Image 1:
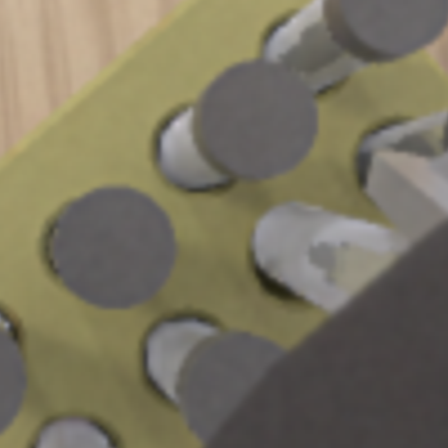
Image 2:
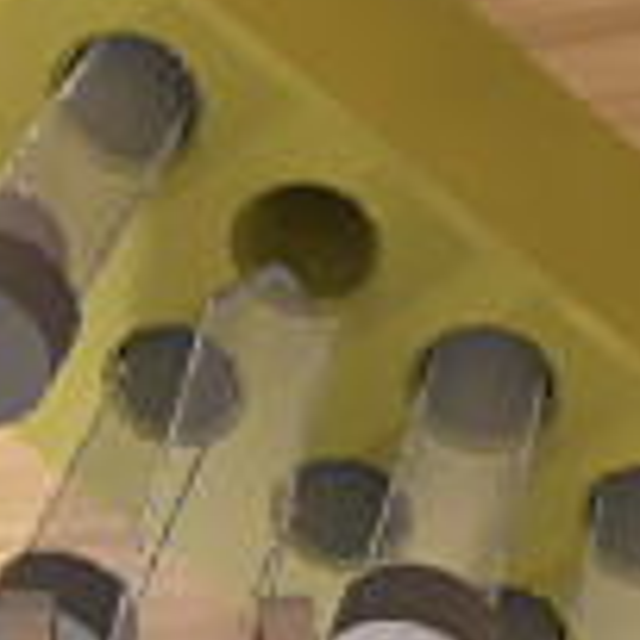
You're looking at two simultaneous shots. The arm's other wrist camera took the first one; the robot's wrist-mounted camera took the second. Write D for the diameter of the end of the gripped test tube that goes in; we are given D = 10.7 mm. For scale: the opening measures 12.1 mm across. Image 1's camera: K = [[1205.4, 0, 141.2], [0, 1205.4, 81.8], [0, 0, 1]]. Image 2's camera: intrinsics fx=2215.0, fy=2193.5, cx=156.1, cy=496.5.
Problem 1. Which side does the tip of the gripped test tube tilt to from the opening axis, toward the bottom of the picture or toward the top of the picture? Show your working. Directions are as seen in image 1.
Tip at (278, 235)
30 mm back along its center line: (331, 260)
If it were straight, that would be at (333, 233)
The difference has a component of 26.4 px toward the bottom of the picture
At about 8.67 px/mm, that's 26.4 / 8.67 = 3.0 mm
Its back end leans asin(3.0 / 30) = 6° that way, so its tip points toward the top of the picture
Answer: up

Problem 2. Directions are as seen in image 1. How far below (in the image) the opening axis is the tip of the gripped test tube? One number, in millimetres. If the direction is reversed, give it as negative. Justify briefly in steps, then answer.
Tip at (278, 235), opening at (295, 260)
Gap along the axis ≈ 0.3 mm
Pushed straight in, it lands at (277, 235)
Its miss has a component of 24.2 px toward the top of the picture
Scale that way ≈ 7.15 px/mm
Offset = 24.2 / 7.15 = 3.4 mm
Answer: -3.4

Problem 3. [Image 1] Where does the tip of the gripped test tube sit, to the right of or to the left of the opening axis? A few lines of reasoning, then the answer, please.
Tip at (278, 235), opening at (295, 260)
Gap along the axis ≈ 0.3 mm
Pushed straight in, it lands at (277, 235)
Its miss has a component of 17.6 px to the left
Scale that way ≈ 6.95 px/mm
Offset = 17.6 / 6.95 = 2.5 mm
Answer: left

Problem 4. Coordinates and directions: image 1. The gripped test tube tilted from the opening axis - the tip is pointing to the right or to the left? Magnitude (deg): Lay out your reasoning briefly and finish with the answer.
Tip at (278, 235)
30 mm back along its center line: (331, 260)
If it were straight, that would be at (333, 233)
The difference has a component of 2.5 px to the left
At about 8.4 px/mm, that's 2.5 / 8.4 = 0.3 mm
Its back end leans asin(0.3 / 30) = 1° that way, so its tip points to the right
Answer: 1° right
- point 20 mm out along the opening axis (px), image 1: (332, 261)
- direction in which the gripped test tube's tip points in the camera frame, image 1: [-0.09, 0.03, 0.99]
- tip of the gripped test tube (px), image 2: (275, 278)
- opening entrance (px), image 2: (308, 249)
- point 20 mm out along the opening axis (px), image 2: (257, 366)
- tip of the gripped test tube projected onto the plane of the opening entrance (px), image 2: (276, 276)

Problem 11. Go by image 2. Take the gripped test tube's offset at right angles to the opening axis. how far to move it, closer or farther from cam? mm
closer, 3.9 mm

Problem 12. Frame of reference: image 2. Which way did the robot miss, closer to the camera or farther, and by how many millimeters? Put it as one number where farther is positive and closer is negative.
+3.9 mm
